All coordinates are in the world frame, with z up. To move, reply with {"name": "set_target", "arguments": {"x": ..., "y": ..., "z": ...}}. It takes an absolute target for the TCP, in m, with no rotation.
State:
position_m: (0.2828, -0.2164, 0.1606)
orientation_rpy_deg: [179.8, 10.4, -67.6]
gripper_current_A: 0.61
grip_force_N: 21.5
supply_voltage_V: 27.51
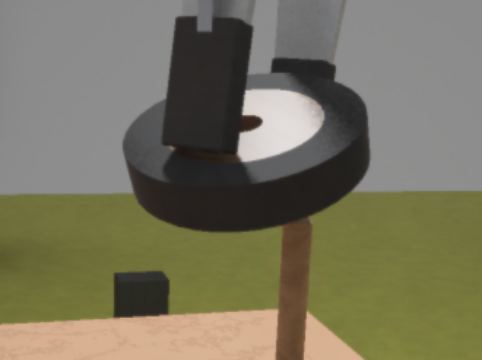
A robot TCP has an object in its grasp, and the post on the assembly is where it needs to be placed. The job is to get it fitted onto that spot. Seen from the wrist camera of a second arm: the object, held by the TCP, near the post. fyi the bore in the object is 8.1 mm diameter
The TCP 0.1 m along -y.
{"name": "set_target", "arguments": {"x": 0.2828, "y": -0.3164, "z": 0.1606}}

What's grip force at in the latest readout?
21.5 N
